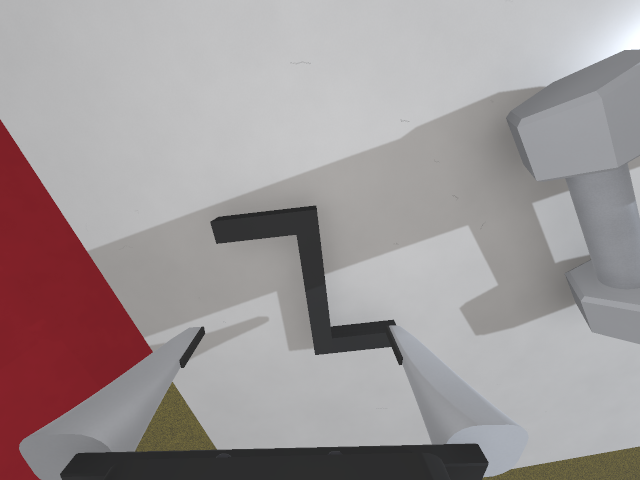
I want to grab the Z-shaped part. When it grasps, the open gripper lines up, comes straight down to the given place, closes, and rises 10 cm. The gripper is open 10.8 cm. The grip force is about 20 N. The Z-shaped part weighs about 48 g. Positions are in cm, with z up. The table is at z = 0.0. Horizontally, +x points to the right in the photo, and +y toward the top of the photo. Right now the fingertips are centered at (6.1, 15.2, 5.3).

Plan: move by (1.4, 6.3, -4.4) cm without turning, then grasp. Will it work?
No.

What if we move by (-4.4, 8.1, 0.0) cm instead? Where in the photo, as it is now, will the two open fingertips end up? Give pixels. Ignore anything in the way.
(81, 191) and (312, 193)

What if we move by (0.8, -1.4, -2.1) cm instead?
(232, 325) and (385, 324)
